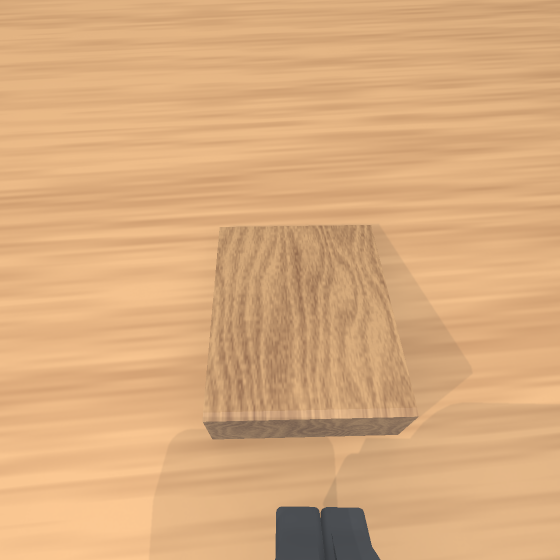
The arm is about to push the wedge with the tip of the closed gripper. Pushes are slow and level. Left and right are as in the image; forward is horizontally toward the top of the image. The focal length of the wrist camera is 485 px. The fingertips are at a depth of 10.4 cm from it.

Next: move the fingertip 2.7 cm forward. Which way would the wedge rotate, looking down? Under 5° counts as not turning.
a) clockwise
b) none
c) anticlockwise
b
